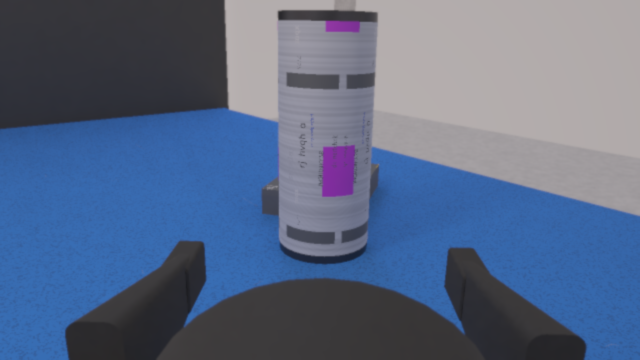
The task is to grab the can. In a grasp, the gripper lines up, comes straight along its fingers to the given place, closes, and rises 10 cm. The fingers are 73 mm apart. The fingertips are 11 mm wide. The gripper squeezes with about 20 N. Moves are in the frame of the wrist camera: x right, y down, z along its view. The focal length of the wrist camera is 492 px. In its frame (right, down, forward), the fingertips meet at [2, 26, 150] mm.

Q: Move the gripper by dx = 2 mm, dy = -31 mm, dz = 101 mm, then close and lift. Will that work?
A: No.

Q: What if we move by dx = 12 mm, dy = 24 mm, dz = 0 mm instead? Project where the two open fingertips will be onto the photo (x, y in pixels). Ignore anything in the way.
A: [243, 341] and [483, 347]

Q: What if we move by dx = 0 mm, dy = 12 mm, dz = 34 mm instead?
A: [226, 279] and [422, 284]

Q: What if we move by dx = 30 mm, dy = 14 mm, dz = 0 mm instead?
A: [303, 308] and [543, 314]
